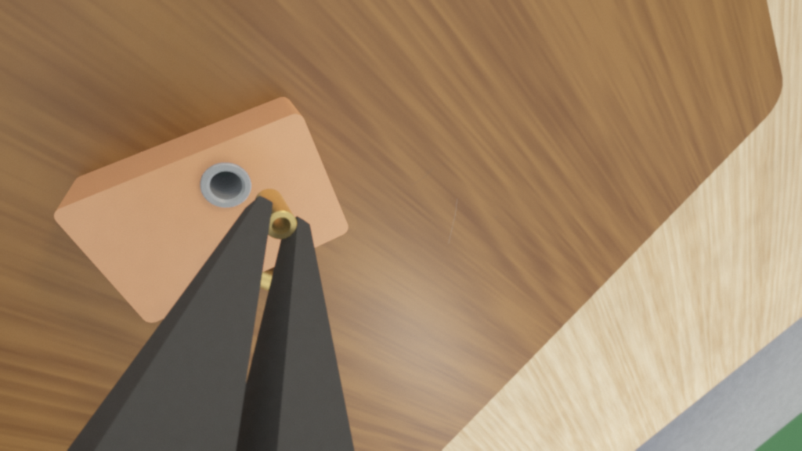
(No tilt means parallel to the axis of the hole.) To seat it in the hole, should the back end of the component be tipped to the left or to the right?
left
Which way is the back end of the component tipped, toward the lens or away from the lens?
Toward the lens
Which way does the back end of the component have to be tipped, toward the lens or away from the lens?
Away from the lens
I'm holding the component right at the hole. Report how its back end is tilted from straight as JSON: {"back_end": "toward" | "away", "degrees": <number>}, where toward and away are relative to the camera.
{"back_end": "toward", "degrees": 2}
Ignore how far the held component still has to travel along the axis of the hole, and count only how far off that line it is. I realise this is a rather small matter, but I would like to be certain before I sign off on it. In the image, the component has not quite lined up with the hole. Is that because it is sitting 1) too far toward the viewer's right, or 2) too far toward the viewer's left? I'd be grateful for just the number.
1
